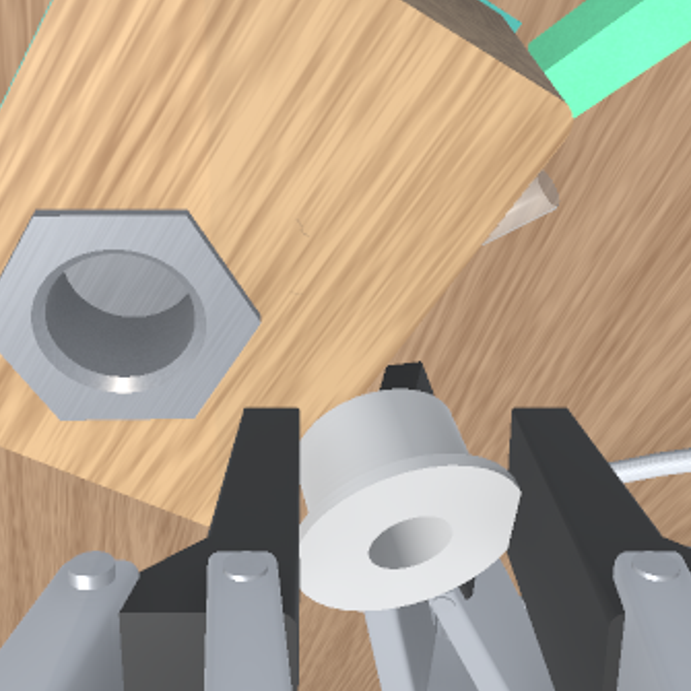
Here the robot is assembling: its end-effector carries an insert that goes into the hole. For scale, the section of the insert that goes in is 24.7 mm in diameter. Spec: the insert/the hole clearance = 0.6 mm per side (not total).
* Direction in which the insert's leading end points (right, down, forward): [-0.23, -0.66, 0.71]
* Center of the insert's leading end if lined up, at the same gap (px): [98, 444]
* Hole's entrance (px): [119, 324]
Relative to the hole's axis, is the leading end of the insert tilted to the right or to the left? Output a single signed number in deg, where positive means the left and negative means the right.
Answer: 10
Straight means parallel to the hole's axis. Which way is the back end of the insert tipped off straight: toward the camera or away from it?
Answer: The back end is tipped away from the camera.
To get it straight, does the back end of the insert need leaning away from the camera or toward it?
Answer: Toward the camera
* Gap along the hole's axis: 31 mm
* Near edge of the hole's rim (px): [114, 259]
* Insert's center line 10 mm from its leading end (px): [394, 499]
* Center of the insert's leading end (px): [375, 445]
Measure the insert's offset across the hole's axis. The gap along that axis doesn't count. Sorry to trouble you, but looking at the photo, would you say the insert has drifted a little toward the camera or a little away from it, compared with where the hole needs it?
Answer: away
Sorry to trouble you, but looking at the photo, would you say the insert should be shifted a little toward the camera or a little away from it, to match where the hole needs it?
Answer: toward
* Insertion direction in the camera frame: [-0.06, -0.53, 0.84]
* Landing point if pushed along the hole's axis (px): [354, 327]
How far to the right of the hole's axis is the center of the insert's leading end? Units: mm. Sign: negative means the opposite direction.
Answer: 41
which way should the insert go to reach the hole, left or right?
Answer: left
